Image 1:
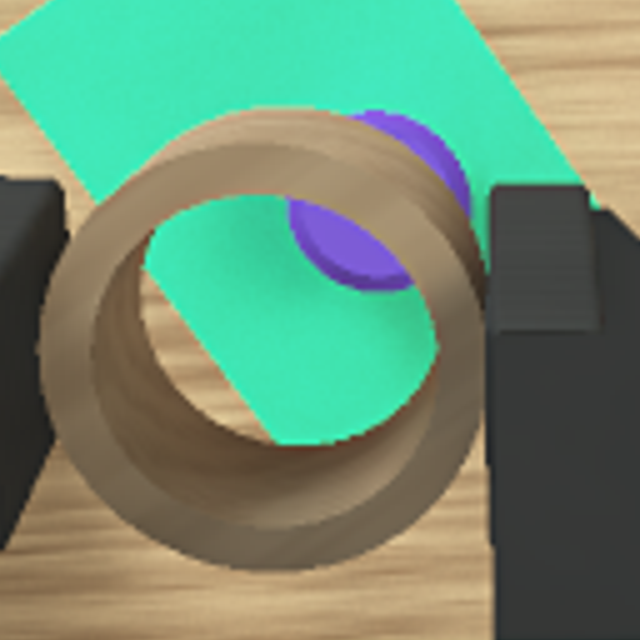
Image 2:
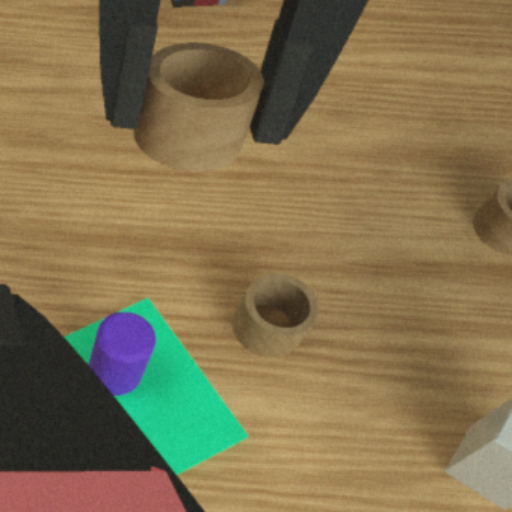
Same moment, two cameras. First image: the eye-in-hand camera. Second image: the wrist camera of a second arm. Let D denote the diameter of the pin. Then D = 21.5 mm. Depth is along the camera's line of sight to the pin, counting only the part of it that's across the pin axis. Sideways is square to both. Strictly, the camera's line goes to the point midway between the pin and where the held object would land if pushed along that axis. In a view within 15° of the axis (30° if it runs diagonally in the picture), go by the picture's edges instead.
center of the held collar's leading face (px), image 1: (294, 301)
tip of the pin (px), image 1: (376, 202)
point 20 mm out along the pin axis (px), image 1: (363, 199)
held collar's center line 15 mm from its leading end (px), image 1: (271, 353)
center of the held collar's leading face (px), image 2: (187, 138)
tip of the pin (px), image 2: (127, 334)
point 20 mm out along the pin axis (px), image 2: (137, 304)
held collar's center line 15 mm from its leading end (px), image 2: (201, 85)
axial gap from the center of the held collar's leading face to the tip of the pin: 87.6 mm
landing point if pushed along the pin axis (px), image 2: (129, 314)
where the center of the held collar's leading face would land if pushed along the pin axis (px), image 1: (376, 274)

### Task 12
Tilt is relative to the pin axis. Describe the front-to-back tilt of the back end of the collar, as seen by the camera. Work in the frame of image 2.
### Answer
Leaning away from the camera

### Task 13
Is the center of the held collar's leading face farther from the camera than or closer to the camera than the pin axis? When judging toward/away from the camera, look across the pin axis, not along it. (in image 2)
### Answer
farther

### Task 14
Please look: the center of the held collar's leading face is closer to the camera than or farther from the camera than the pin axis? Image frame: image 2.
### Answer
farther
